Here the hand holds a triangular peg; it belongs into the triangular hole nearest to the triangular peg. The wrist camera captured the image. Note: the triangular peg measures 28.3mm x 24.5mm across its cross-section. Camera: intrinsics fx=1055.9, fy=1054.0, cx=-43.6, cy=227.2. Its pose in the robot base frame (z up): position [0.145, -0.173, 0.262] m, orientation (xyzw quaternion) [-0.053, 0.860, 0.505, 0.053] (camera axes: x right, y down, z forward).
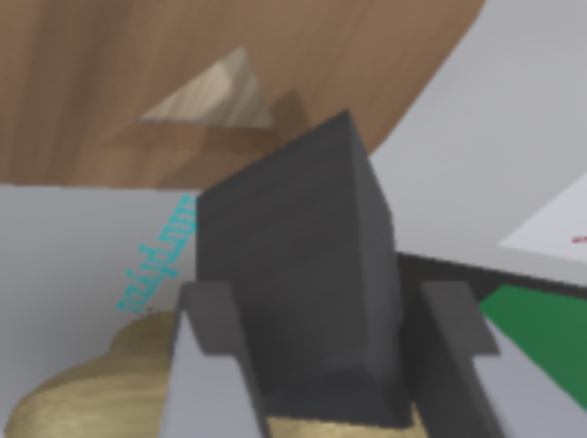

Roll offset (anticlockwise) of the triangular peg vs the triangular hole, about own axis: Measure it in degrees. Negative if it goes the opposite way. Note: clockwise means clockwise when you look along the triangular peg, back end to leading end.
3
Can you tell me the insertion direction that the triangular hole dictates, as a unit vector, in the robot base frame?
[0.14, 0.00, -0.99]
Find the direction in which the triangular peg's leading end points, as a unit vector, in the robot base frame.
[0.04, -0.01, -1.00]
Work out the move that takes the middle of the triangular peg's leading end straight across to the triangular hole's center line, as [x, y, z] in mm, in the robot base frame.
[12.9, 1.2, 1.9]
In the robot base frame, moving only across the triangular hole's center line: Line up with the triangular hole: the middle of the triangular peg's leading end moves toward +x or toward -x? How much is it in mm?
12.9 mm +x
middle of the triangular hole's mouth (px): x=207, y=119
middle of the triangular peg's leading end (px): x=309, y=168
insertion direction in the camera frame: [0.00, -0.88, 0.48]
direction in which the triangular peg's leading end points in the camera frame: [0.11, -0.87, 0.48]
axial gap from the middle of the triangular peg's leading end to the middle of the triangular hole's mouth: 8.8 mm
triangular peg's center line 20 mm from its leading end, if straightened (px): x=334, y=299
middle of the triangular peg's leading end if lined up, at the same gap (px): x=214, y=171
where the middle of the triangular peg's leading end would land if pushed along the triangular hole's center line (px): x=299, y=116
